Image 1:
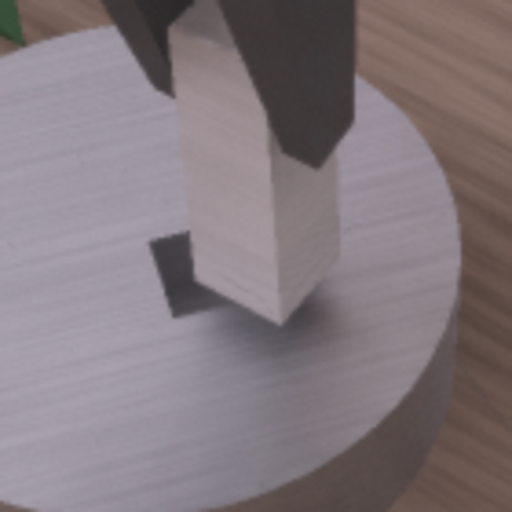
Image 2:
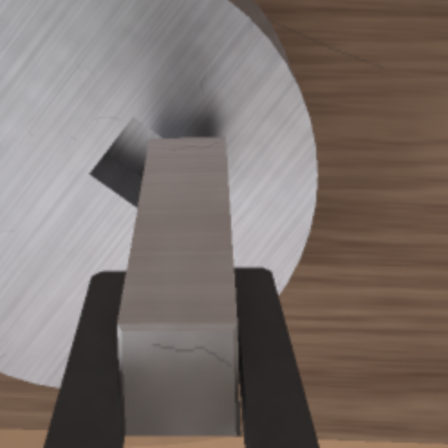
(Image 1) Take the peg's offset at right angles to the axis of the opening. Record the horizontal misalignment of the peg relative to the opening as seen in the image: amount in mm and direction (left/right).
7.0 mm right

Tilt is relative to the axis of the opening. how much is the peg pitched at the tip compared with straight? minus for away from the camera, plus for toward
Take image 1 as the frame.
+1.9°

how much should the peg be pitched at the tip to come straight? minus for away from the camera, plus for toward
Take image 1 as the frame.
-1.9°

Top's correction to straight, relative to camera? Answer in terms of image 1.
1.9° toward the camera.

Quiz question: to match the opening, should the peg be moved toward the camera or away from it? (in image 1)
Away from it

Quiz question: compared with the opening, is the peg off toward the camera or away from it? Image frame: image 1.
Toward it
